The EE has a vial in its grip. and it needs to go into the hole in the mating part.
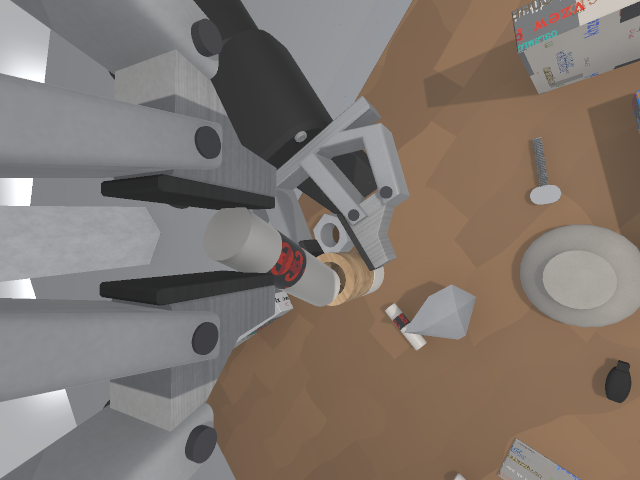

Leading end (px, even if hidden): [323, 287]
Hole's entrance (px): [329, 279]
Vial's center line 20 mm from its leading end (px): [288, 267]
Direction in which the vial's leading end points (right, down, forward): [0.44, 0.36, 0.82]
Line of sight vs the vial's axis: 30 degrees
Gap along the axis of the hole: 20.9 mm
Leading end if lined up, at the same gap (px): [299, 285]
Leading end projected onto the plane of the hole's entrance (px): [351, 280]
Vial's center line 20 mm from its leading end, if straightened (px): [285, 296]

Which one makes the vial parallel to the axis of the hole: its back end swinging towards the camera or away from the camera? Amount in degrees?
5 degrees away

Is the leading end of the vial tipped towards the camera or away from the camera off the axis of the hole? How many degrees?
5 degrees away

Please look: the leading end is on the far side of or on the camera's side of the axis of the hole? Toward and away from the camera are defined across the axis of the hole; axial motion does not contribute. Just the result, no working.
Camera's side

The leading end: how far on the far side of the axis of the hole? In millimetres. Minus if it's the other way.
-8.1

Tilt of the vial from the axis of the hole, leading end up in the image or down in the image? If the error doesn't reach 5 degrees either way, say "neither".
Down

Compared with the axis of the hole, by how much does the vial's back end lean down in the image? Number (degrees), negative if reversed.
-20
